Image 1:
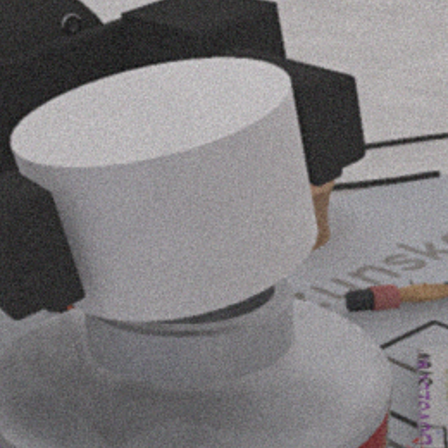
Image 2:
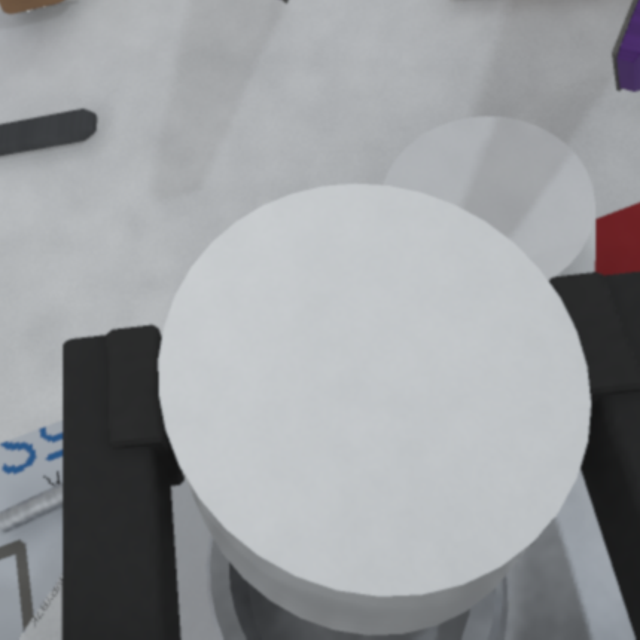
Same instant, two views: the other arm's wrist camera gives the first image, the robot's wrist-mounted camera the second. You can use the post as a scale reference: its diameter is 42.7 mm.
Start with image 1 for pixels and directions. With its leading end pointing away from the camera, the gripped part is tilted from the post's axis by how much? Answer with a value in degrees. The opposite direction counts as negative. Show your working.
If it were straight, the gripped part would be seen about 69° from end-on
It's seen about 64° from end-on
Its rear end leans 69 - 64 = 5° towards the camera, so its leading end points away from the camera
Final answer: 5

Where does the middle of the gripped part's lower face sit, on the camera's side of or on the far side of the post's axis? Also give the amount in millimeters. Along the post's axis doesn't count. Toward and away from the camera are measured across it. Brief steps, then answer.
Image 1: leading end at (189, 250), post at (189, 287)
Image 2: leading end at (358, 437), post at (345, 565)
Let g be the gap along the axis, d the offset away from image 1's camera, and s the offset to the right in image 1
s ≈ 0.2 mm
In image 1 it looks 6.8 mm out along the axis: 0.92 g + 0.39 d = 6.8
In image 2 it looks -14.0 mm across the axis (down is positive): 0.95 d + 0.32 s = -14.0
Solving: g = 13.7 mm, d = -14.8 mm
Final answer: camera's side, 14.8 mm

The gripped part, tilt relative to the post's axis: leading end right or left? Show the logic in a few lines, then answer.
Leading end at (189, 250)
20 mm back along its center line: (163, 151)
If it were straight, that would be at (186, 145)
The difference has a component of 22.7 px left
At about 5.74 px/mm, that's 22.7 / 5.74 = 4.0 mm
Its rear end leans asin(4.0 / 20) = 12° that way, so its leading end points right
Final answer: right
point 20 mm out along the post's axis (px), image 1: (186, 194)
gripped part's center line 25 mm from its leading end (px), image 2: (364, 372)
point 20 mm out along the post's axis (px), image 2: (313, 536)
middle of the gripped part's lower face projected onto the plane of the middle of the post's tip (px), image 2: (376, 464)
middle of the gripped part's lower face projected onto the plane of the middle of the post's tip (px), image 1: (191, 318)
